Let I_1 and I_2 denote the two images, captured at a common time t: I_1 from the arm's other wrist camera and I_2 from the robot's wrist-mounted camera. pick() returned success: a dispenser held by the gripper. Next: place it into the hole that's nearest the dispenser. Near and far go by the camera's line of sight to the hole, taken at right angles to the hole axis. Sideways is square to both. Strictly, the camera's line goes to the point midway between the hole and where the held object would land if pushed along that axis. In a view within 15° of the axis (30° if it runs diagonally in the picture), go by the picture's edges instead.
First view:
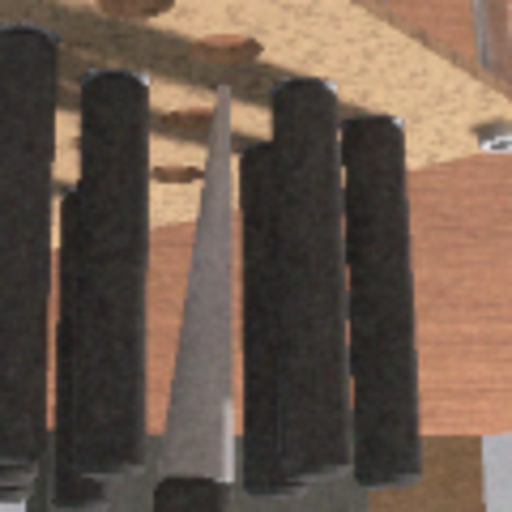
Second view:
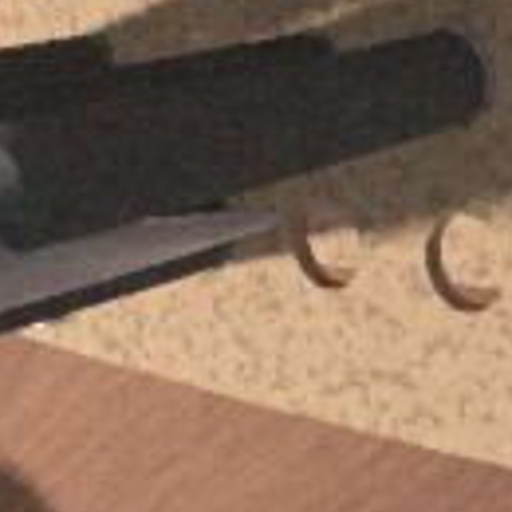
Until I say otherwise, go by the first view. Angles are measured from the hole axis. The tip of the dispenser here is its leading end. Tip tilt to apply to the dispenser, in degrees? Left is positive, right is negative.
+4.5°
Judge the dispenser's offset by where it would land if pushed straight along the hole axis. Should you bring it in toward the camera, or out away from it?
In toward the camera
